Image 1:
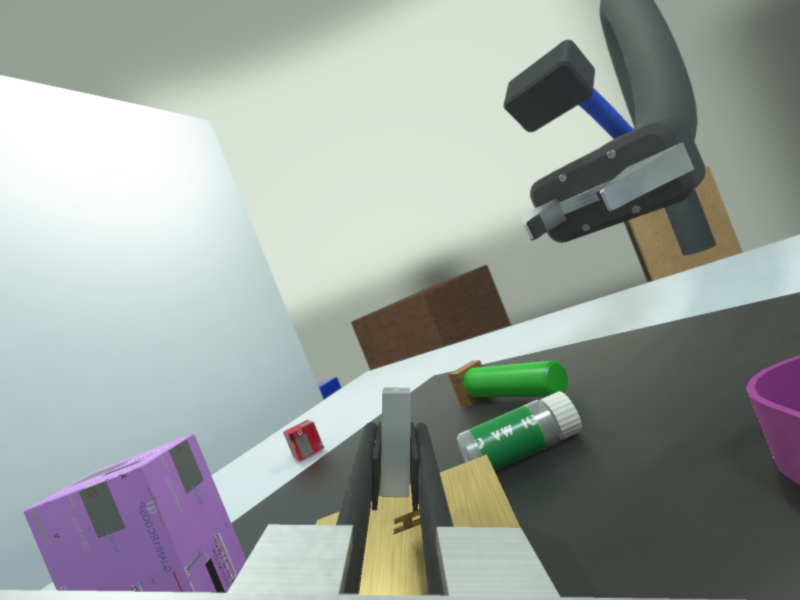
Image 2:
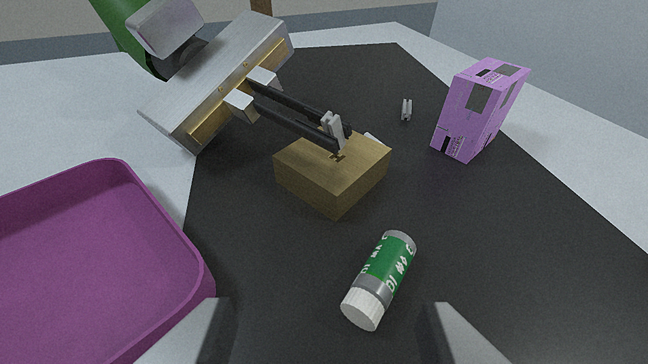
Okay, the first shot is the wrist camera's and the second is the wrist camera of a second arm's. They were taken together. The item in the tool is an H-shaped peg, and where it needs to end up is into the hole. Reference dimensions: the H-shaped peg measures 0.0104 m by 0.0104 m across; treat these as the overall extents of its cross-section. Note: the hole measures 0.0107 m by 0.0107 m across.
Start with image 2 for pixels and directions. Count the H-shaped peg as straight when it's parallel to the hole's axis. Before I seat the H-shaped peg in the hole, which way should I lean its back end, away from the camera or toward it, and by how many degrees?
Away from the camera, by 20 degrees.
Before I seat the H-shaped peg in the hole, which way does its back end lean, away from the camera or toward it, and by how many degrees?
Toward the camera, by 20 degrees.
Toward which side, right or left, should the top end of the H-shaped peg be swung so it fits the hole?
right
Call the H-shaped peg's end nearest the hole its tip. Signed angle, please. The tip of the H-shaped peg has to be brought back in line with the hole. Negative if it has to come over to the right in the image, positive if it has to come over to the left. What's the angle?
11°
